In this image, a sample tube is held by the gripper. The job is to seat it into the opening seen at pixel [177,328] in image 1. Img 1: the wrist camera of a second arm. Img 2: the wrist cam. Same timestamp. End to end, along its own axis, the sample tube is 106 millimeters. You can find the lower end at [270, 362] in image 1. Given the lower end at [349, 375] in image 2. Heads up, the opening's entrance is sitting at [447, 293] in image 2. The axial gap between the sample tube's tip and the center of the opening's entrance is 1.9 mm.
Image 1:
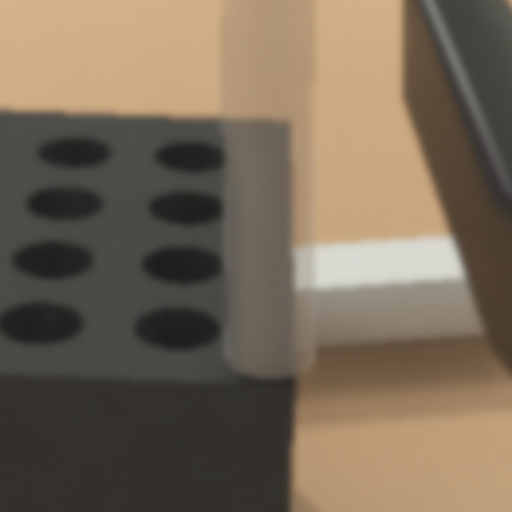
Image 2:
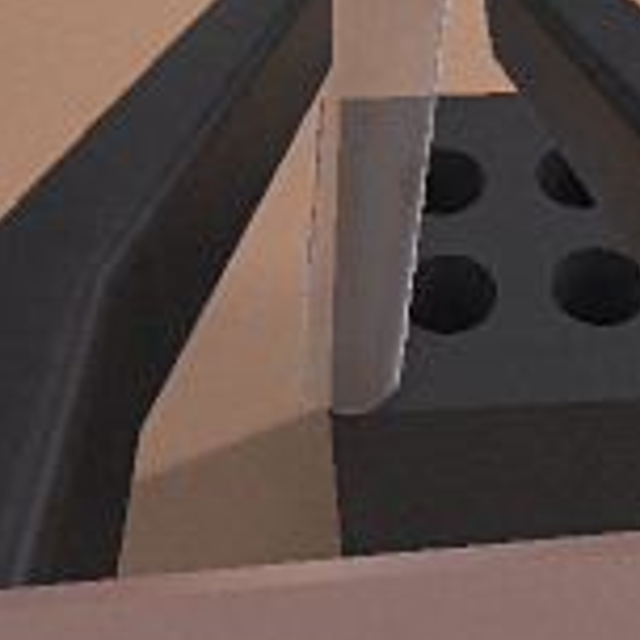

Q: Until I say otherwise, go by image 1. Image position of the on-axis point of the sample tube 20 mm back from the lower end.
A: [269, 211]
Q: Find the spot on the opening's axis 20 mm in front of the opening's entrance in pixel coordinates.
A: [181, 189]
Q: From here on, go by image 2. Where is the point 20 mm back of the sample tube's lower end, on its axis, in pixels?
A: [362, 241]
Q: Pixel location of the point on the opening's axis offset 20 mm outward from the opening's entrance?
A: [445, 170]
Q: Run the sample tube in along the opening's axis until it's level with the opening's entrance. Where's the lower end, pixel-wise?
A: [350, 386]
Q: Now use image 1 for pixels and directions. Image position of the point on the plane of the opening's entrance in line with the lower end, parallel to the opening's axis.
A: [270, 375]
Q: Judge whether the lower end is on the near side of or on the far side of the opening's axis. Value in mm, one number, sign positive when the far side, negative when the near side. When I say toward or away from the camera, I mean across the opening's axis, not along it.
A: -11.3
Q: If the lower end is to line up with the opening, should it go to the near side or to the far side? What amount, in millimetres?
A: 11.3 mm to the far side
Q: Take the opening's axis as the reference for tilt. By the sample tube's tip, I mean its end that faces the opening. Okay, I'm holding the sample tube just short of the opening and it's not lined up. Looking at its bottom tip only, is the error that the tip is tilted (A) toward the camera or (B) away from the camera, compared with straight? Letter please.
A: A
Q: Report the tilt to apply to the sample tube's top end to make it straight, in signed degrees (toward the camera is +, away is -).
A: +7°
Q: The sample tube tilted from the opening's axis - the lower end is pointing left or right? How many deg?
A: 3° right
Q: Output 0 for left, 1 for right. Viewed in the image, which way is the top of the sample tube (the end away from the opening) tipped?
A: 0
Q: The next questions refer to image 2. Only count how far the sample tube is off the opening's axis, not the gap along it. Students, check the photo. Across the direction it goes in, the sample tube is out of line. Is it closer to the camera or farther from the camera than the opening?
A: Closer
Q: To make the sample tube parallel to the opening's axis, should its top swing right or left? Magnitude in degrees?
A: 7° left
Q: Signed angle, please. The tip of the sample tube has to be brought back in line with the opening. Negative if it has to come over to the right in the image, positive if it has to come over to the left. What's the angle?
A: -7°
